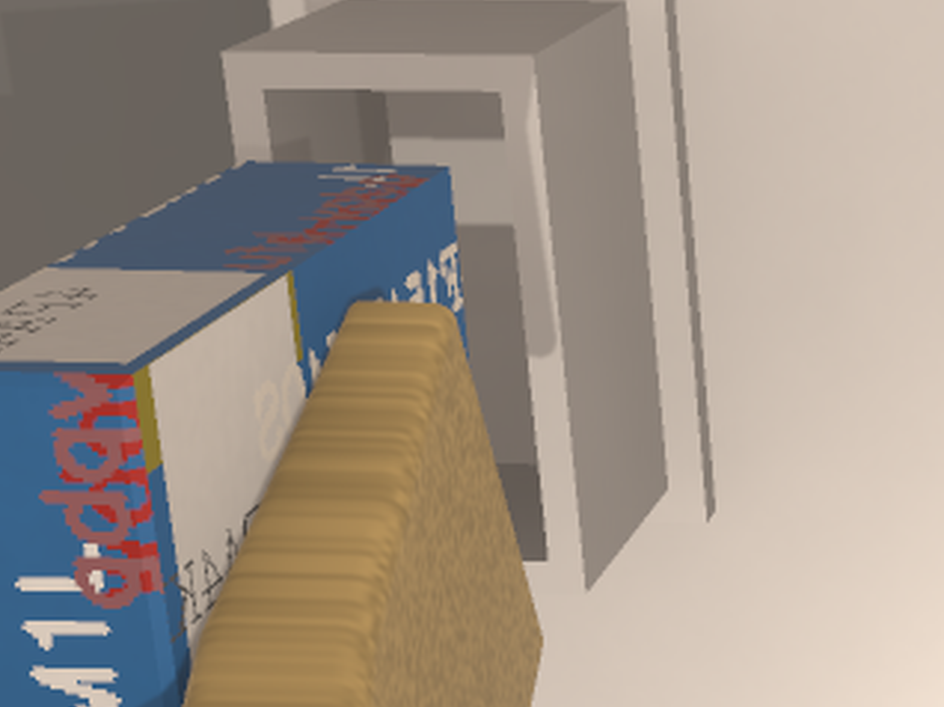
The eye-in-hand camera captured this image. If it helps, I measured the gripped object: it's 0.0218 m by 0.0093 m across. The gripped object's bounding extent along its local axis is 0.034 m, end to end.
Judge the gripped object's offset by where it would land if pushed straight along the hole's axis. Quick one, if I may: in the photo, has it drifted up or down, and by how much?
Down, 1.3 mm

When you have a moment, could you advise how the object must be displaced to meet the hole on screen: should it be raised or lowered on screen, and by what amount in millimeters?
Raised, 1.3 mm

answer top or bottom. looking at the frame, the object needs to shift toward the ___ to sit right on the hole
top
